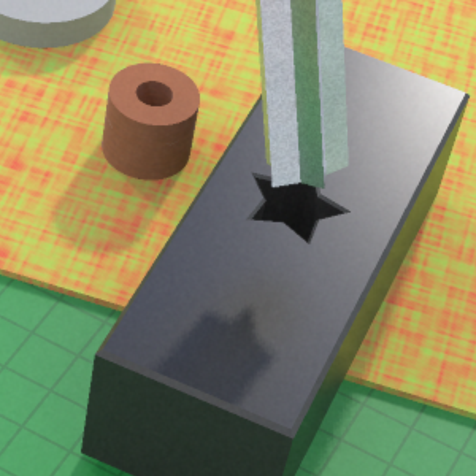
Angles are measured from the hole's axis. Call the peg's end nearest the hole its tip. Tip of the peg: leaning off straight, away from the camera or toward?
Toward
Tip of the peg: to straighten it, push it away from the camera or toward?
Away
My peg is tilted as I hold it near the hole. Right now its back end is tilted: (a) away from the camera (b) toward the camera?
a
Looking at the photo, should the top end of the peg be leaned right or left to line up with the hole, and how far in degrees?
Right, 15°
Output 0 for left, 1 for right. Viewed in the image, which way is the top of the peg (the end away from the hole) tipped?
0
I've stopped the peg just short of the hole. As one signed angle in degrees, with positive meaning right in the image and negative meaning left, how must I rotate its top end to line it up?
15°
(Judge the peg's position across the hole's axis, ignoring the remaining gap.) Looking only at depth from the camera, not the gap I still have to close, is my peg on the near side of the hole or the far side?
It's on the near side.
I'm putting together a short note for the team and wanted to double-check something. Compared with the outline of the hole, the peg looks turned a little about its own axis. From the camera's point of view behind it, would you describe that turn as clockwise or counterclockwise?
Counterclockwise
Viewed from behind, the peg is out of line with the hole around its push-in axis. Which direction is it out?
Counterclockwise
